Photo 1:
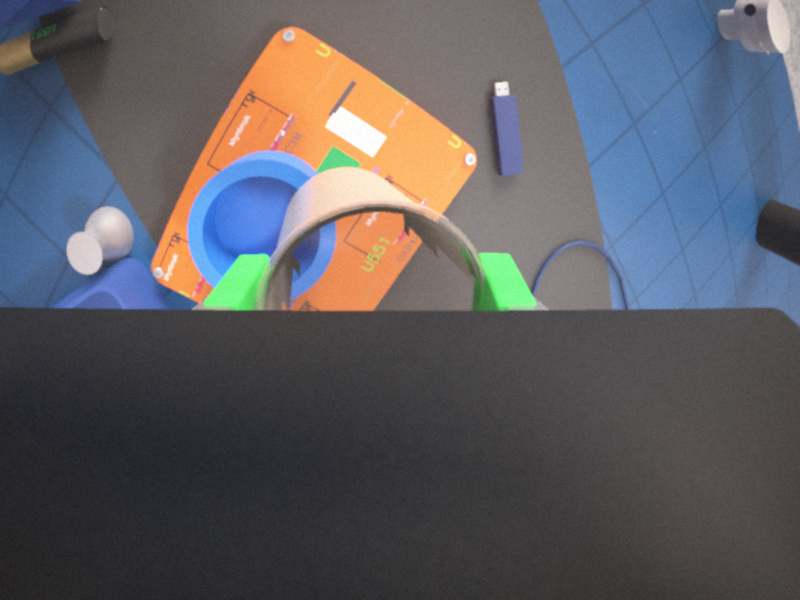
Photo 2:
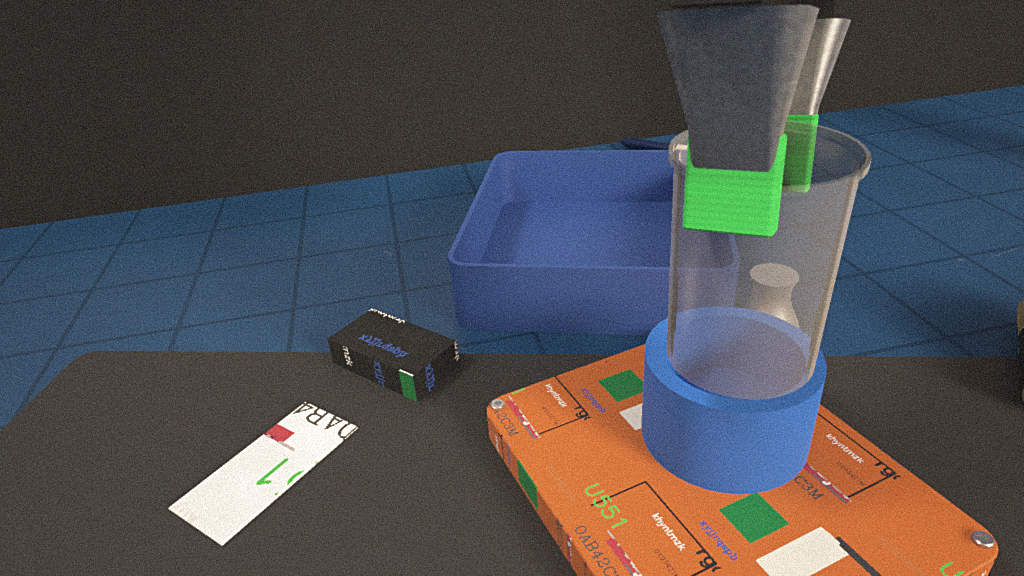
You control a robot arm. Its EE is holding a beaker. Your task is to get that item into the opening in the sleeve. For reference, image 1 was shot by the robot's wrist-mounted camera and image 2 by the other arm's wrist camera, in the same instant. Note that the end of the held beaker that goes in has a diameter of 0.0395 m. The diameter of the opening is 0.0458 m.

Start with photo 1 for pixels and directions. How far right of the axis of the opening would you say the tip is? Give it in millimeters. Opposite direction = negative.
29.5
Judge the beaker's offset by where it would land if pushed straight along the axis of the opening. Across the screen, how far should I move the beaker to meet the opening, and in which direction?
29.5 mm to the left
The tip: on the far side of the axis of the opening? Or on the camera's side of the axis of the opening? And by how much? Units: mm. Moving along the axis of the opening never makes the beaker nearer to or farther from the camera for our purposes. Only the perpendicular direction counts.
11.0 mm to the camera's side
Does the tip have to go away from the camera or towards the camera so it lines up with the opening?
Away
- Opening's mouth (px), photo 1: (260, 236)
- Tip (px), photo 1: (345, 228)
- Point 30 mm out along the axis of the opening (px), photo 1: (250, 265)
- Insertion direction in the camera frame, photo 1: [-0.22, -0.44, 0.87]
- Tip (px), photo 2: (738, 352)
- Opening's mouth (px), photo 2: (732, 353)
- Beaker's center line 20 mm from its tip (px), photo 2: (746, 292)
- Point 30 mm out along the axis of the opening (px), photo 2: (742, 277)
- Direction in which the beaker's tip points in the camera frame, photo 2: [0.07, 0.85, 0.53]
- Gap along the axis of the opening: 24.0 mm
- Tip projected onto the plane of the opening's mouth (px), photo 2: (729, 416)
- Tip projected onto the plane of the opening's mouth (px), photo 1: (339, 211)
